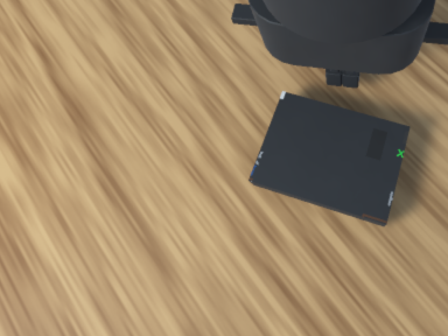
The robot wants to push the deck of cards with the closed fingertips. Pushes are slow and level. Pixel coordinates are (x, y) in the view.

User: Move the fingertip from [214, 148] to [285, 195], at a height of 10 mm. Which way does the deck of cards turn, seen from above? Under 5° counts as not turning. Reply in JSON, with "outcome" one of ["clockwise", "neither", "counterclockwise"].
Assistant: {"outcome": "counterclockwise"}
